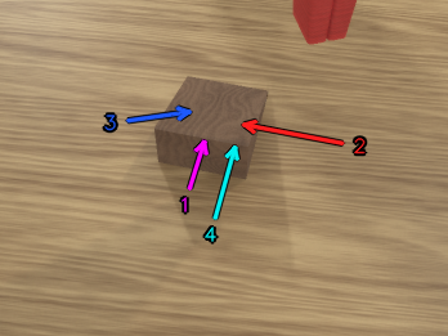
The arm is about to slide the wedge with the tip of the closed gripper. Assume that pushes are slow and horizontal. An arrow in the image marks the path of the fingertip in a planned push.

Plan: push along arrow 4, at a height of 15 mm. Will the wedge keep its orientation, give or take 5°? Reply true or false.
false
